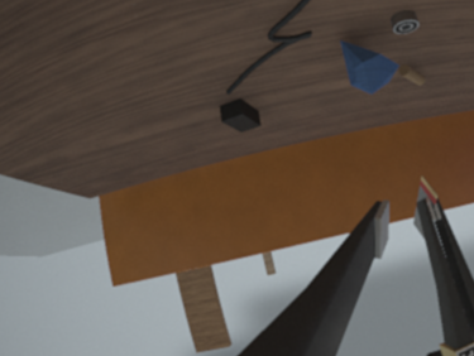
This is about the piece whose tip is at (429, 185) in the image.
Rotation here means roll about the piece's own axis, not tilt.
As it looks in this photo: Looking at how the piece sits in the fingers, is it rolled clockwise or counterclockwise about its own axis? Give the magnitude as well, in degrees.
6° counterclockwise
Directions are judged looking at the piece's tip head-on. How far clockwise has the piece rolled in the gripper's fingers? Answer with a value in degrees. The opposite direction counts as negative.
-6
